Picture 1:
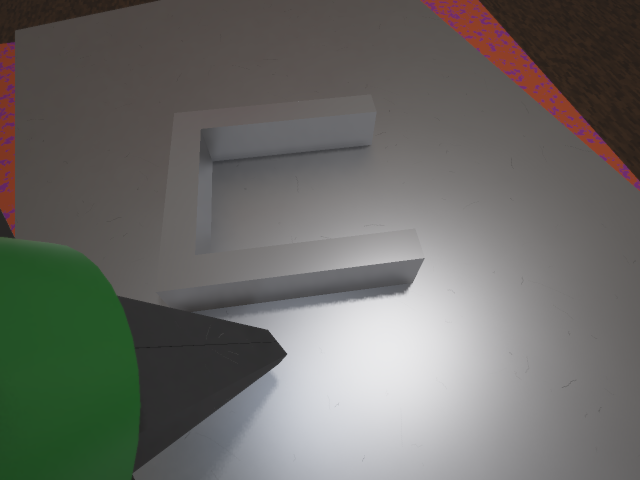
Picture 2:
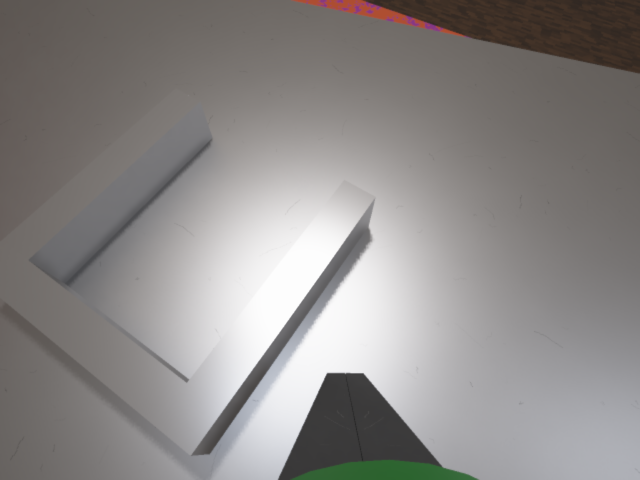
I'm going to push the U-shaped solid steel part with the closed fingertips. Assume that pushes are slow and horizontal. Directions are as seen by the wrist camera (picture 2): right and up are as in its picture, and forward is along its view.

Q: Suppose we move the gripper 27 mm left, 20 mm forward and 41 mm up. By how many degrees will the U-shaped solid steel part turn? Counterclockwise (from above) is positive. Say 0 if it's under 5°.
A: 11

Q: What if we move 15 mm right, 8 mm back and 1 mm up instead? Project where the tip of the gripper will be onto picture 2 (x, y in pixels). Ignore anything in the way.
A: (387, 383)

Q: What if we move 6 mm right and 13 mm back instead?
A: (364, 391)

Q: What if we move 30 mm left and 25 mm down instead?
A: (264, 444)

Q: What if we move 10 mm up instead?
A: (344, 351)

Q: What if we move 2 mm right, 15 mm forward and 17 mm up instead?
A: (347, 324)
